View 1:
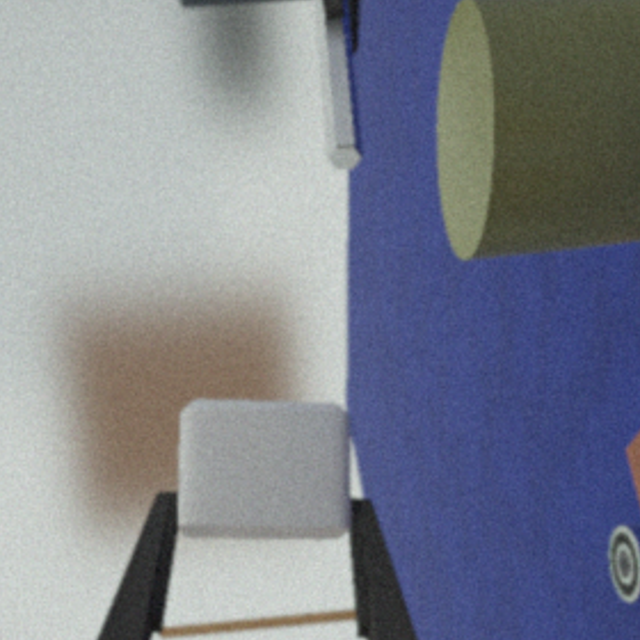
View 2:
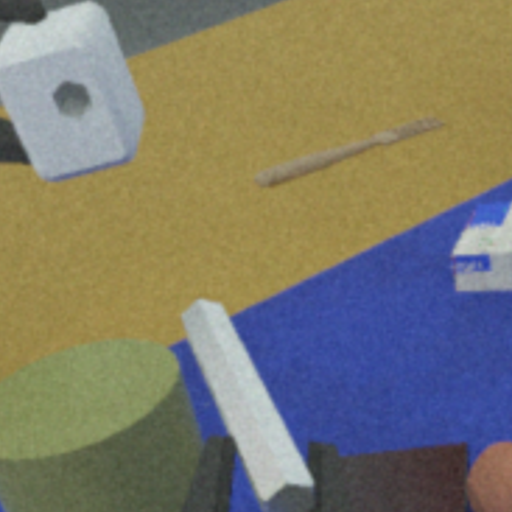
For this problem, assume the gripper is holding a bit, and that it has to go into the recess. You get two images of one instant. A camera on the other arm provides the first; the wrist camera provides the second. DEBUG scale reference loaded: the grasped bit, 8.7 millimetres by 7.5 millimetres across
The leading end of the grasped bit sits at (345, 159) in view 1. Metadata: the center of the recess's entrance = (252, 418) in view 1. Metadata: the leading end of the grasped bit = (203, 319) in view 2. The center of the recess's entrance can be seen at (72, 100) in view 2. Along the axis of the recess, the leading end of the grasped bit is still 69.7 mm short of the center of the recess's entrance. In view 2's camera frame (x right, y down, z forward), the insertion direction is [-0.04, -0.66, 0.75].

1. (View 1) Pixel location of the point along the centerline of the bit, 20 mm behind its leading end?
(339, 97)

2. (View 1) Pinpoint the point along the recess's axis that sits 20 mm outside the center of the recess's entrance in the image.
(253, 319)

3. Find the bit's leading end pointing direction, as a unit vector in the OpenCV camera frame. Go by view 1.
[0.05, 0.92, -0.38]

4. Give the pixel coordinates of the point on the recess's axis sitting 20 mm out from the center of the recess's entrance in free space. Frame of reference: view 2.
(58, 137)

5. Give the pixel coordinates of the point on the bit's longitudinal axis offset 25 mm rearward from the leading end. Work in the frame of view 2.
(233, 382)

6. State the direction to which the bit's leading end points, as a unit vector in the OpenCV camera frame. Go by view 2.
[-0.30, -0.55, 0.78]

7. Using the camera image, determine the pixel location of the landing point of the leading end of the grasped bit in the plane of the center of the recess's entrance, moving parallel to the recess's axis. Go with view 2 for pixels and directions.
(219, 157)

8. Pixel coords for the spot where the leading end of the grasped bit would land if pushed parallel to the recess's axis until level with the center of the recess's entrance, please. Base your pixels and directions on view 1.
(344, 448)

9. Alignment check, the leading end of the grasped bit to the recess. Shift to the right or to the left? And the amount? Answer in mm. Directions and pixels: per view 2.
34.4 mm left

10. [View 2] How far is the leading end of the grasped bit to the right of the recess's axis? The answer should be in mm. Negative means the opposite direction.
34.4

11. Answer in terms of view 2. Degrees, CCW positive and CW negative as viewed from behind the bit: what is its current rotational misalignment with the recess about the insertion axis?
-6°

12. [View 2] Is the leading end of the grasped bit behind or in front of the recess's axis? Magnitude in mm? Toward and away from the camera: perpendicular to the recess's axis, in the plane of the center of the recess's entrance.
2.9 mm behind

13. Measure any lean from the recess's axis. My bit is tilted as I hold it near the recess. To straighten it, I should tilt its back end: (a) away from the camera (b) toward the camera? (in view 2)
a

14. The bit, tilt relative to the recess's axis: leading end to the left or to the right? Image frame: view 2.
Left

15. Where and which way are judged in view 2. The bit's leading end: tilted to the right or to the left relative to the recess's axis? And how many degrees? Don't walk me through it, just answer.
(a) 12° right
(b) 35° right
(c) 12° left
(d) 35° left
c

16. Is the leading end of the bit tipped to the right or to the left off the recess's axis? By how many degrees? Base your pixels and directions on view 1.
3° right

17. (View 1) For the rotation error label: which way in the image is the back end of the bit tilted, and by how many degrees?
Left, 3°
